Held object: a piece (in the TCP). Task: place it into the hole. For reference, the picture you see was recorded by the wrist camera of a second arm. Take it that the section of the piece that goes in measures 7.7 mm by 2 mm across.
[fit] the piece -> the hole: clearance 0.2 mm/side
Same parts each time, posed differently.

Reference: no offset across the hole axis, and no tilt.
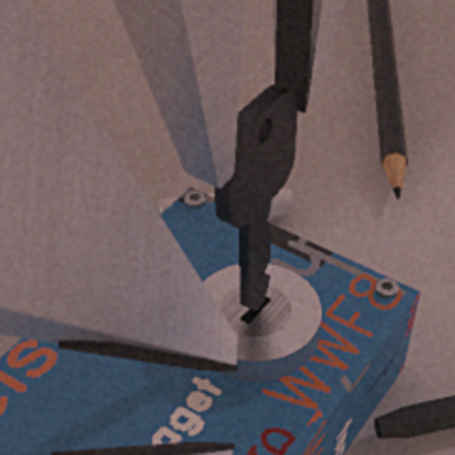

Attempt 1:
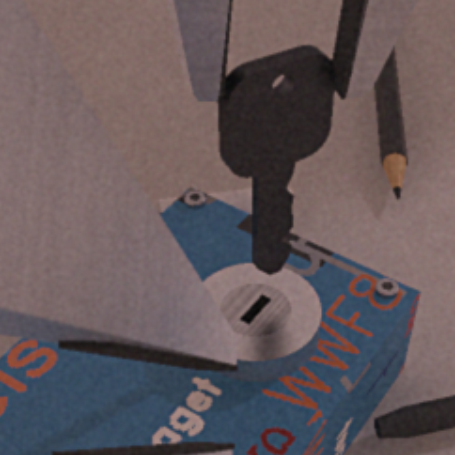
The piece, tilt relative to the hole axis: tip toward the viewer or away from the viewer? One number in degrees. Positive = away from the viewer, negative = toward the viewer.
0
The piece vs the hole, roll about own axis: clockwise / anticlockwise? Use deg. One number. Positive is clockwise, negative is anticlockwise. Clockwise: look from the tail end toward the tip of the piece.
+27
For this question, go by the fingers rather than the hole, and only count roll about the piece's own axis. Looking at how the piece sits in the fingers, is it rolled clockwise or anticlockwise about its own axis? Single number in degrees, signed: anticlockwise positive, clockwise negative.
+14
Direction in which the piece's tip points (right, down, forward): [-0.03, 0.65, 0.76]

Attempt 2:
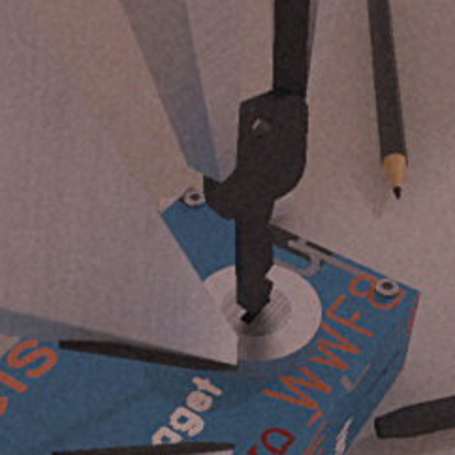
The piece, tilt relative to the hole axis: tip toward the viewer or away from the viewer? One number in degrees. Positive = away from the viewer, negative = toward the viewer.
-4
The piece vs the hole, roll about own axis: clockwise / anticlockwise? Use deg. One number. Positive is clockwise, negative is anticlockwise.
+19
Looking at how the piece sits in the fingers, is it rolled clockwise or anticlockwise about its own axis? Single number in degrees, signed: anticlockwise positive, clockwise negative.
-19
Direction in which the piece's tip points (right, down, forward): [-0.02, 0.69, 0.72]

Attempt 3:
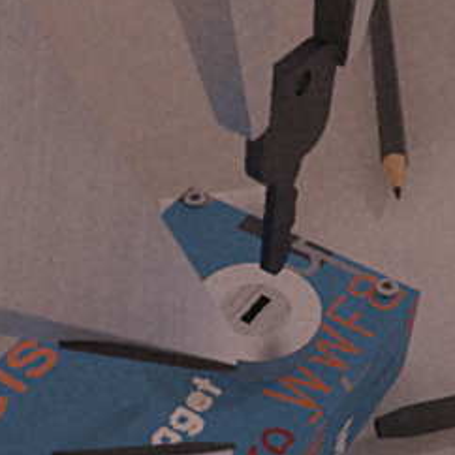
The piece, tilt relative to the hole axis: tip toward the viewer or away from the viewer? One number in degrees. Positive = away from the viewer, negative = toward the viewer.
+2
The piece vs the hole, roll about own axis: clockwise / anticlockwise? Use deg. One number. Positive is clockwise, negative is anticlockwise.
+2
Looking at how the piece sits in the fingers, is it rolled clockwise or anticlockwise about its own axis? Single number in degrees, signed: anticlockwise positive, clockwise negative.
0
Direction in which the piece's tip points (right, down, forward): [-0.07, 0.62, 0.78]

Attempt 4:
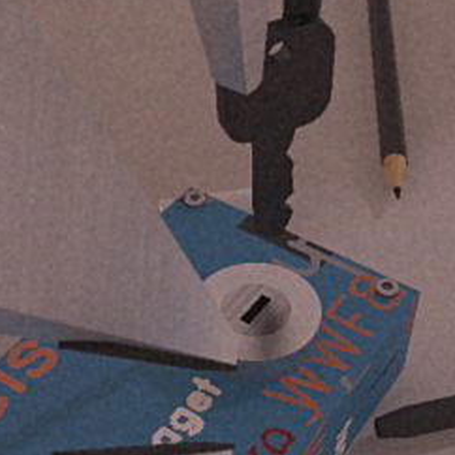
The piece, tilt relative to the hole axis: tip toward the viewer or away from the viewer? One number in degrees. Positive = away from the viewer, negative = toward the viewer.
+4
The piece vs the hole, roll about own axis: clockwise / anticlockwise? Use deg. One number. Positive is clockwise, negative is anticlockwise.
+31
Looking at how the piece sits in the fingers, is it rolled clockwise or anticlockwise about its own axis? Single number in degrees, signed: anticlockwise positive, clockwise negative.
-31
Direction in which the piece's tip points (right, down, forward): [-0.01, 0.59, 0.81]

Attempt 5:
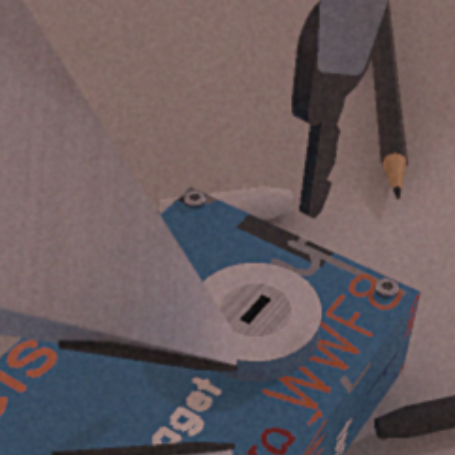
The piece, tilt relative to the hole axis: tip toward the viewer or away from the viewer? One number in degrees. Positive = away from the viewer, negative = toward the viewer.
+5
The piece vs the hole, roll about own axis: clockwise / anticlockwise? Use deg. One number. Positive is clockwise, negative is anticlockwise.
+1
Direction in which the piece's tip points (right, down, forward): [-0.07, 0.57, 0.82]
